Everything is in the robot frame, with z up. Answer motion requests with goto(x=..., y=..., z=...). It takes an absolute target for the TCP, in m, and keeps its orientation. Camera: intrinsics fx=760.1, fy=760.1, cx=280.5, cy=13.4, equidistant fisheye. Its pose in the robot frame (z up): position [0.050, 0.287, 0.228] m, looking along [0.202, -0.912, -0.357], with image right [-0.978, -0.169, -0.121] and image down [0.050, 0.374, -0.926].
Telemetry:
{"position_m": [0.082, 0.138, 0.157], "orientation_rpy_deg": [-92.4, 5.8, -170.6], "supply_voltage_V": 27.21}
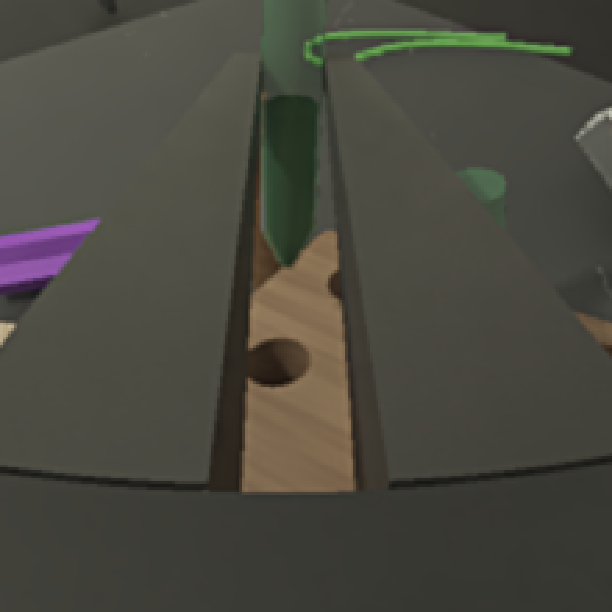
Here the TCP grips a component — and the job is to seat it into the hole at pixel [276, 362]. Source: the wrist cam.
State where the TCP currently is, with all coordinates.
[0.082, 0.138, 0.157]

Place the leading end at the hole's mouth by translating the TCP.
goto(x=0.085, y=0.153, z=0.138)
